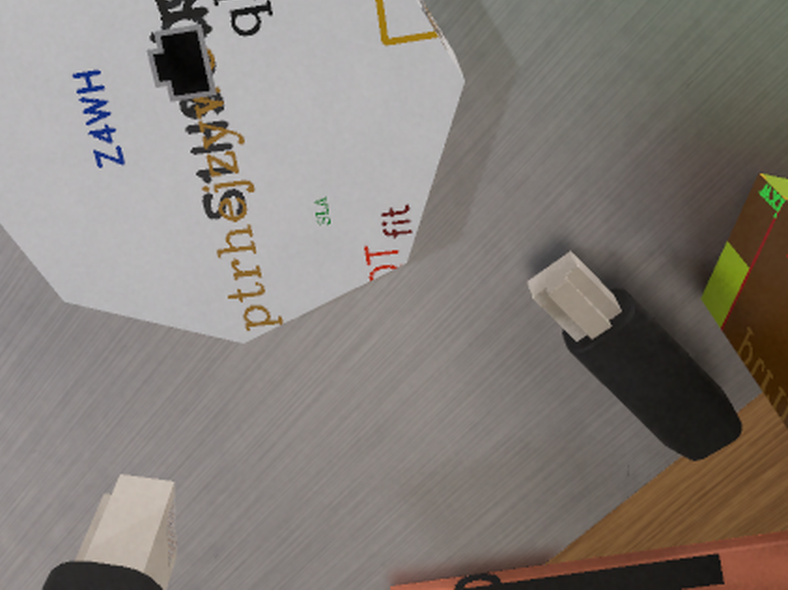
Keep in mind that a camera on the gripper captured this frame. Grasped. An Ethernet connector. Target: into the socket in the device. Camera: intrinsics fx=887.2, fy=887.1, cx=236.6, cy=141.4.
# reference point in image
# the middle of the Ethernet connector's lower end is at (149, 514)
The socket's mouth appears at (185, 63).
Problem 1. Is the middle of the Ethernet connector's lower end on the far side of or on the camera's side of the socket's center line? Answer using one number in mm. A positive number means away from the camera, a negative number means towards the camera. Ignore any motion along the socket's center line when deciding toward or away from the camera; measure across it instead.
26.5
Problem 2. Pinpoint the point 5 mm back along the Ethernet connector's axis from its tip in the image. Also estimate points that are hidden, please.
(137, 546)
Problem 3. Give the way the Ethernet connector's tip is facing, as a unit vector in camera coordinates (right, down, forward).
[0.18, -0.37, 0.91]
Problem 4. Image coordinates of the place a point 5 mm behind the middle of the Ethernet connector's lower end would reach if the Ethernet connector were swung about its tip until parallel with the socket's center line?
(140, 547)
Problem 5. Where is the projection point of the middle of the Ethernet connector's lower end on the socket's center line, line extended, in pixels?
(63, 290)
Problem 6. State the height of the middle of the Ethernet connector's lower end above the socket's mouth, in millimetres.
79.8 mm
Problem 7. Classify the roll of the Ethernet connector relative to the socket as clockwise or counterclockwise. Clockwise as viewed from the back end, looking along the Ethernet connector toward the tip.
Clockwise
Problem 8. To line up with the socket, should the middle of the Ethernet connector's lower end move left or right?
Left
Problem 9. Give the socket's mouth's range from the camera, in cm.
17.0 cm
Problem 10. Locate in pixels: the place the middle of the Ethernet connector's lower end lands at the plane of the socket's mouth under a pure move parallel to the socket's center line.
(229, 210)
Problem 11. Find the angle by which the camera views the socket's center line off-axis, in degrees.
20°
